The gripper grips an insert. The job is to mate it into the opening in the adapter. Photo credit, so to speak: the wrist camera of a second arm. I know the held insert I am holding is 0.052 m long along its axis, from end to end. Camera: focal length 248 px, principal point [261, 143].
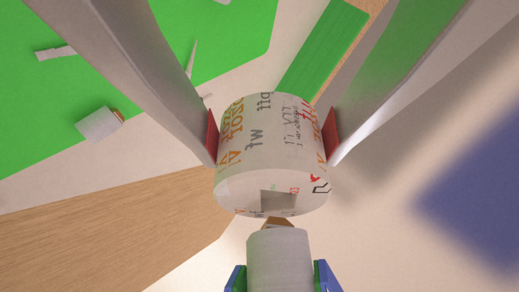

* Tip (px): [273, 221]
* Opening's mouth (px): [277, 202]
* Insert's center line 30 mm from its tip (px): [279, 288]
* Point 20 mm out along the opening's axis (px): [279, 241]
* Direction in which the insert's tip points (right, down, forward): [-0.06, -0.82, 0.57]
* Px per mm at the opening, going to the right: 1.9
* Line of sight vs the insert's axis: 73°
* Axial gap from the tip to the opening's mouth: 10 mm
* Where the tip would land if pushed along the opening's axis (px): [273, 203]
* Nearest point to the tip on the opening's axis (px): [278, 220]
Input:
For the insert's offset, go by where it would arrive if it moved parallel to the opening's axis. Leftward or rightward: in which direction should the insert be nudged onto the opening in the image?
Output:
Rightward
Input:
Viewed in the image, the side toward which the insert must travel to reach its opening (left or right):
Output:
Right
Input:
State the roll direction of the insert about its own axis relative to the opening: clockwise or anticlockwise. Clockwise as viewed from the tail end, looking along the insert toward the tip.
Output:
Clockwise
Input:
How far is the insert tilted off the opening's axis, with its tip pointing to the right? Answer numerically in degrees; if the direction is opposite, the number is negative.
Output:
-3
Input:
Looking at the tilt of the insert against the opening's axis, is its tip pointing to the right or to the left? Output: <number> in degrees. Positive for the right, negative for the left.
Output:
-3
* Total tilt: 3°
